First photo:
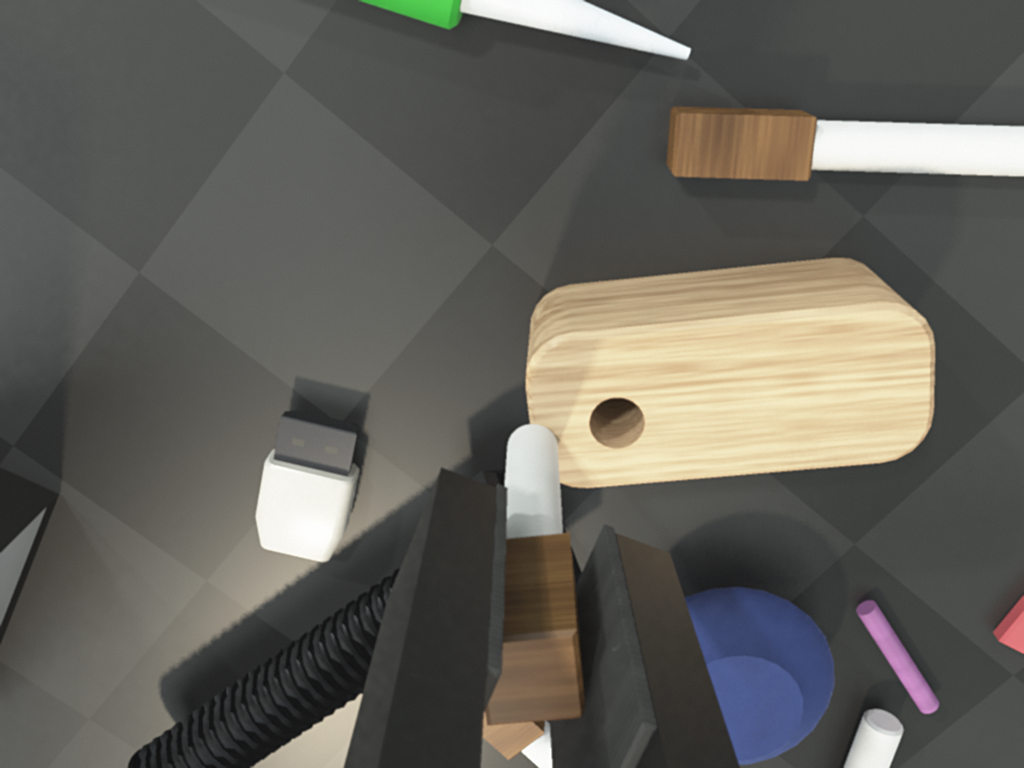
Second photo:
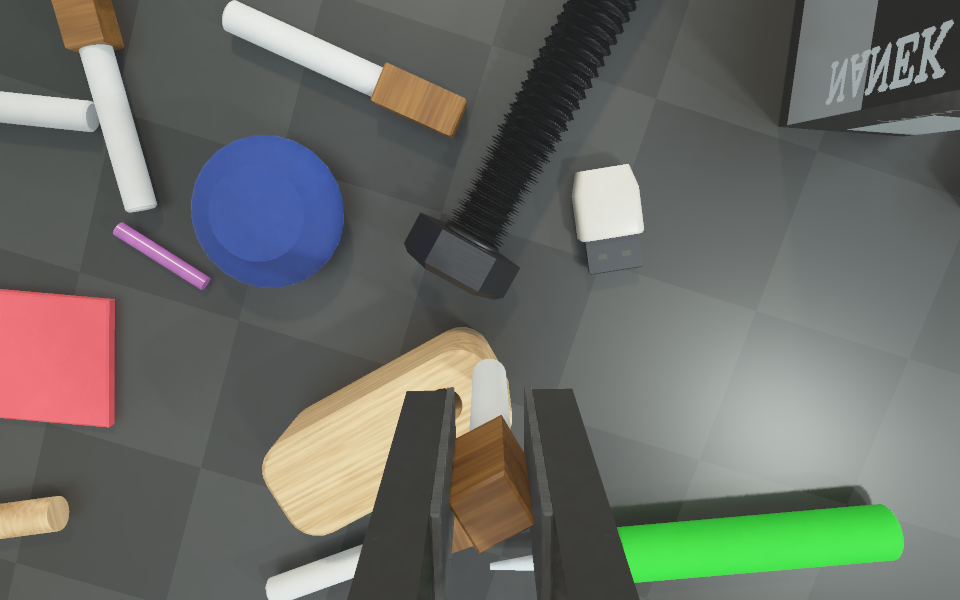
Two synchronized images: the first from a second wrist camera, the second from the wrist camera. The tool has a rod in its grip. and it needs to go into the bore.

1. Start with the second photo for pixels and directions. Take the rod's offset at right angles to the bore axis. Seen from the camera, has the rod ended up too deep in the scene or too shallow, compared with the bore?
Too shallow
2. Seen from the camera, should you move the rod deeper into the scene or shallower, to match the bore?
Deeper
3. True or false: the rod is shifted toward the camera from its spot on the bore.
True
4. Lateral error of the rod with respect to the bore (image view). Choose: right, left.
Right
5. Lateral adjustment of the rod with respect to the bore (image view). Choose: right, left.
Left
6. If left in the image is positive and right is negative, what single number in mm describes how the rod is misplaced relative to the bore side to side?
-9.8 mm
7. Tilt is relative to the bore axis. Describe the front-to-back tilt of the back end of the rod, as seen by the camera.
Leaning away from the camera
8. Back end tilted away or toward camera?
away
